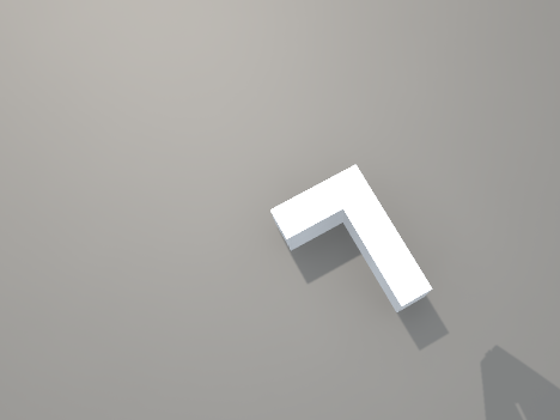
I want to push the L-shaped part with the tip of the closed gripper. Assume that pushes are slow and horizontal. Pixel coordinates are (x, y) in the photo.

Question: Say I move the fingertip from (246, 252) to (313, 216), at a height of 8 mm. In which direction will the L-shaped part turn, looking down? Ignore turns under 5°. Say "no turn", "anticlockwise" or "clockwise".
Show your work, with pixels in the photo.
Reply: In the photo, it goes mostly right.
The center of mass is at (355, 232).
The push's line passes above the center of mass.
Pushing right, above the center of mass, turns it clockwise.
Answer: clockwise
